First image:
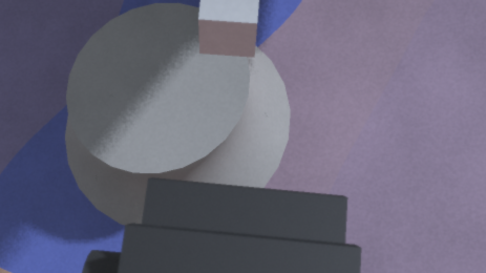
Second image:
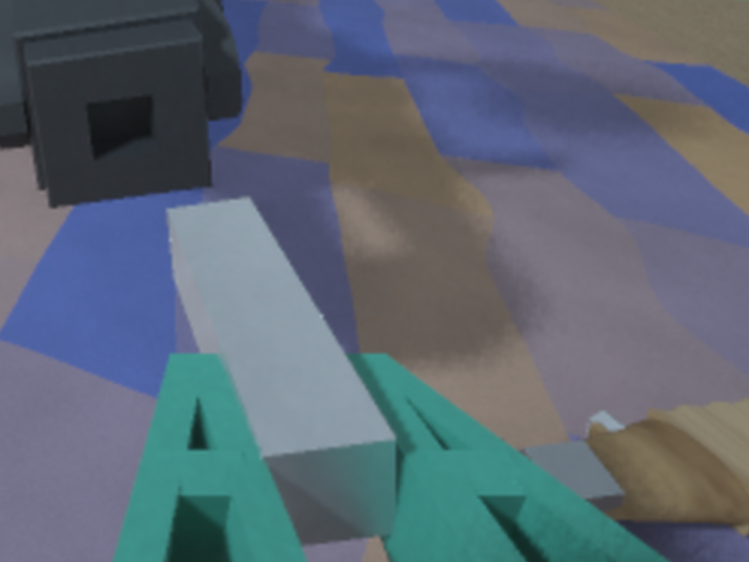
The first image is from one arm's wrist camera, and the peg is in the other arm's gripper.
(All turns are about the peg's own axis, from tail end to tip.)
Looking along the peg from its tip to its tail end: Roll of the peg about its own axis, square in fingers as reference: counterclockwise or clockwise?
clockwise
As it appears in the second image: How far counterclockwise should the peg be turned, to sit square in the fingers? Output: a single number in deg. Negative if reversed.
-9
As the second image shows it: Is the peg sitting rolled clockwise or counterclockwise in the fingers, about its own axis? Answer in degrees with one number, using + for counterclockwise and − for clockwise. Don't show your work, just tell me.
9
